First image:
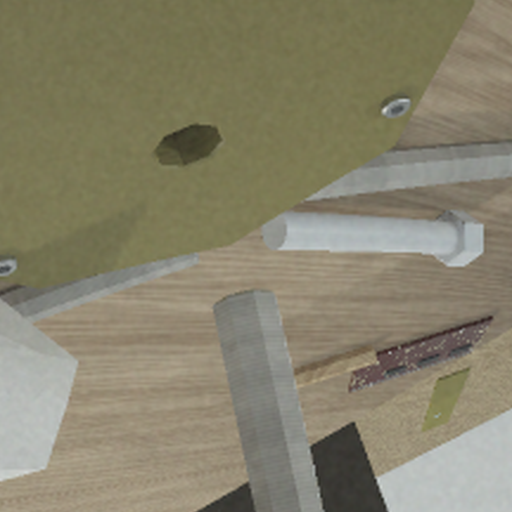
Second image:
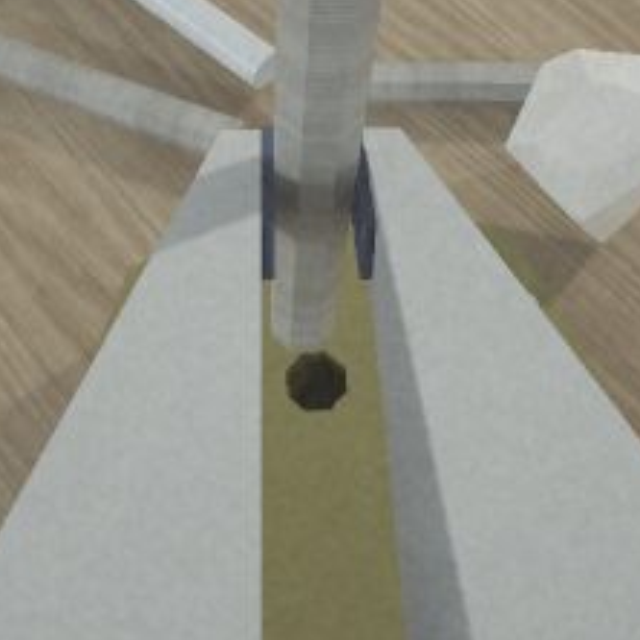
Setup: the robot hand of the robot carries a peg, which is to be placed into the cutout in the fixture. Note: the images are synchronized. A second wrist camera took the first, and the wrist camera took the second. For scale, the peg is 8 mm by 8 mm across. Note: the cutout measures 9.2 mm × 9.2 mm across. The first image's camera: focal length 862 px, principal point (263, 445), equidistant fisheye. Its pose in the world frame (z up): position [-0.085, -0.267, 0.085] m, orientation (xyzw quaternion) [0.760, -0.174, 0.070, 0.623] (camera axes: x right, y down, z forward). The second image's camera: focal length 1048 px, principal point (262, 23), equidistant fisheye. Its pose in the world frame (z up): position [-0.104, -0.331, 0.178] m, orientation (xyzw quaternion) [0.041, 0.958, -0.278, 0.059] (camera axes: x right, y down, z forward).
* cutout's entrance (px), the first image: (188, 147)
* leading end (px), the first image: (243, 298)
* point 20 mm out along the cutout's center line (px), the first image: (234, 271)
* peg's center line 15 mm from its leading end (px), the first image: (268, 410)
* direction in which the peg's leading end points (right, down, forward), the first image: [-0.21, -0.97, 0.09]
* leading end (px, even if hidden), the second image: (301, 324)
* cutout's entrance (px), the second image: (315, 380)
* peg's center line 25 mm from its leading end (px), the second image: (308, 239)
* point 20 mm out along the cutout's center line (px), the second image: (302, 349)
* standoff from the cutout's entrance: 23 mm
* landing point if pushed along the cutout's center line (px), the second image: (316, 363)
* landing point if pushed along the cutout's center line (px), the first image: (192, 158)
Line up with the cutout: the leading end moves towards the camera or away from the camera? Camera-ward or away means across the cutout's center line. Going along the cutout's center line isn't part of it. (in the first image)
towards
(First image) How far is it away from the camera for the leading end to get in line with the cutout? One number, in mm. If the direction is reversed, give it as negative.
-3
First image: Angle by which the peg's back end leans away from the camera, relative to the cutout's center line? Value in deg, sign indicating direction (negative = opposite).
+7
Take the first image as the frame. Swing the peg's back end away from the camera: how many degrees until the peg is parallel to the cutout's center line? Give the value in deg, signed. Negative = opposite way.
-7
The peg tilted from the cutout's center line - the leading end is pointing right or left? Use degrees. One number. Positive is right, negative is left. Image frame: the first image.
+8
